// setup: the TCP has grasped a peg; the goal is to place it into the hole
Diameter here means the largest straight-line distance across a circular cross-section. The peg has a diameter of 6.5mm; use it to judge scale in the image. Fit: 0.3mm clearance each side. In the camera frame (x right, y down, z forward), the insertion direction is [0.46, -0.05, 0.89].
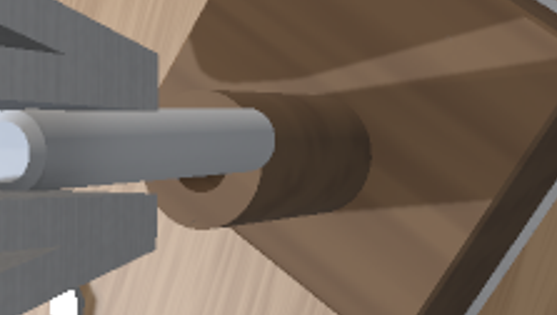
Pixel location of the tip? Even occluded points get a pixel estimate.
[251, 139]
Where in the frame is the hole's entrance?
[199, 159]
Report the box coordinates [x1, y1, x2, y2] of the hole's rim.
[171, 126, 228, 192]
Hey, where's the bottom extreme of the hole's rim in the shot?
[201, 192]
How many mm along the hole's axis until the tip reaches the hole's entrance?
3.5 mm
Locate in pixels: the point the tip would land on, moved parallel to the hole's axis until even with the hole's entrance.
[266, 139]
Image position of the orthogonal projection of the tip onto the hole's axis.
[183, 160]
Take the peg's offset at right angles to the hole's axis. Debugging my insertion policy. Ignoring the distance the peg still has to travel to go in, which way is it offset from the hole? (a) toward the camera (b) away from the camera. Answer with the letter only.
a
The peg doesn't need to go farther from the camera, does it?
Yes, it does.
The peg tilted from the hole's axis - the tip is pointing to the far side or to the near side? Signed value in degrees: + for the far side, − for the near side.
-0.1
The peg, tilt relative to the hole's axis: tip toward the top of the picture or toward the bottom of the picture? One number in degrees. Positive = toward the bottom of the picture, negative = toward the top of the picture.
-0.8
